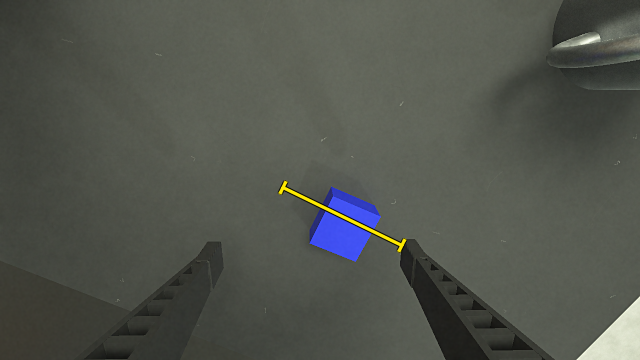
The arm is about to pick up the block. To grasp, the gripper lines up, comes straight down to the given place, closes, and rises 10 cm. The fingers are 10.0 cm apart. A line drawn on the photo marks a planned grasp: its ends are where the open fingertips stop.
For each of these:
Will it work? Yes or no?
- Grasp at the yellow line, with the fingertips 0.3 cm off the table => Yes
